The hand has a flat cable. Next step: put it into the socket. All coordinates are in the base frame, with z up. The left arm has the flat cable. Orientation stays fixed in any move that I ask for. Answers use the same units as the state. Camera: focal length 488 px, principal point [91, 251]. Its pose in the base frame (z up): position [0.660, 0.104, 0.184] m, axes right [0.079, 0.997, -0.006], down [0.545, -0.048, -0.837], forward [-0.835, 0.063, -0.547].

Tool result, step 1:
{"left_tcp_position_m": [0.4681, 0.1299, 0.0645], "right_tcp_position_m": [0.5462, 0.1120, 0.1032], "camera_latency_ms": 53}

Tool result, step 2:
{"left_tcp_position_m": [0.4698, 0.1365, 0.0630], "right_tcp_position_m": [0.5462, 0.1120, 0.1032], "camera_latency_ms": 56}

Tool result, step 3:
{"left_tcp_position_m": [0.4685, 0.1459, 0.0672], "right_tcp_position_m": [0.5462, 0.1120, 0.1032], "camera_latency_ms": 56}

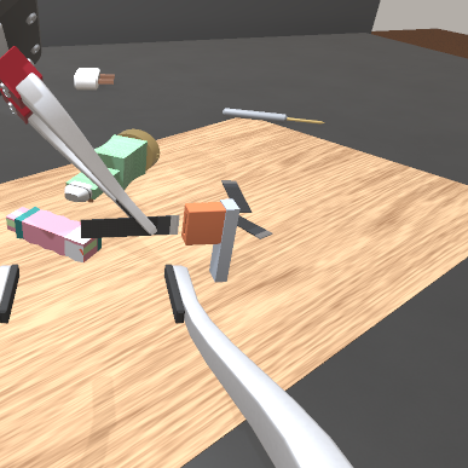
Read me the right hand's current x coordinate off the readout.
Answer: 0.5462 m
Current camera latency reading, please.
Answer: 56 ms
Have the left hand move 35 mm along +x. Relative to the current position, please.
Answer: [0.0350, 0.0000, 0.0000]
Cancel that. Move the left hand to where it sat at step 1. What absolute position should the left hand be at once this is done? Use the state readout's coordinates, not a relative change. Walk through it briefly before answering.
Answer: Now at [0.4685, 0.1459, 0.0672]
Move by [-0.0004, -0.0160, -0.0027]
x: 0.4685 - 0.0004 = 0.4681
y: 0.1459 - 0.0160 = 0.1299
z: 0.0672 - 0.0027 = 0.0645
Answer: [0.4681, 0.1299, 0.0645]
